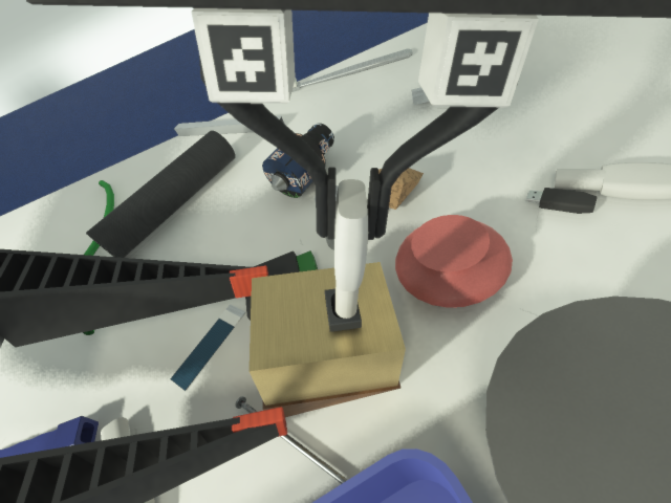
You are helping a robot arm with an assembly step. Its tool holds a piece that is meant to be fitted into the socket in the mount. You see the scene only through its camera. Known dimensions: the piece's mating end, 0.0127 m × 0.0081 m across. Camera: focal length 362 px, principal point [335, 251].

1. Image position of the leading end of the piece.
[345, 305]

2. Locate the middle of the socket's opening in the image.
[342, 304]

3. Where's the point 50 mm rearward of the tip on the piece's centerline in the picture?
[351, 205]

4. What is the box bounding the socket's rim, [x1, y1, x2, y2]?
[330, 291, 354, 318]

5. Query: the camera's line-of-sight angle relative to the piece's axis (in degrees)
34 deg

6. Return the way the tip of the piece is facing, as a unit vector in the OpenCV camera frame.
[-0.01, 0.68, 0.73]

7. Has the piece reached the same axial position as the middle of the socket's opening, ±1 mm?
Yes

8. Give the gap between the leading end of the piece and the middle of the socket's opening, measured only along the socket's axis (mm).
0 mm

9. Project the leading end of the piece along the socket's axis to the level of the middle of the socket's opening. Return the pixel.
[345, 305]

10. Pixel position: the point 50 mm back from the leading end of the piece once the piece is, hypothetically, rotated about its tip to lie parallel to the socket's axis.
[343, 205]

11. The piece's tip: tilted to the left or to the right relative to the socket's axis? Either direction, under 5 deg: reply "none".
none

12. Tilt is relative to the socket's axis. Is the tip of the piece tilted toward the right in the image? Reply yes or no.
no

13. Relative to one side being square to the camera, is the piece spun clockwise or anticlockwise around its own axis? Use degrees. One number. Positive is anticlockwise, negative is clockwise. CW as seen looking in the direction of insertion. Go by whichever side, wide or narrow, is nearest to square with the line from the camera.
4

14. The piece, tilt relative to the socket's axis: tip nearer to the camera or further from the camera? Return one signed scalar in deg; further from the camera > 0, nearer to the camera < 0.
0

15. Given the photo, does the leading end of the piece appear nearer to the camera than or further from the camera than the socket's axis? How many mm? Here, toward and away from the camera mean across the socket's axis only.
Nearer, 1 mm

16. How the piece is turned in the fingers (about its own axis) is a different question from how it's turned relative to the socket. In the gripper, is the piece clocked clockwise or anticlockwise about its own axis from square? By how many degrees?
0 deg

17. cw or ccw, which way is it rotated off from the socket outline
cw
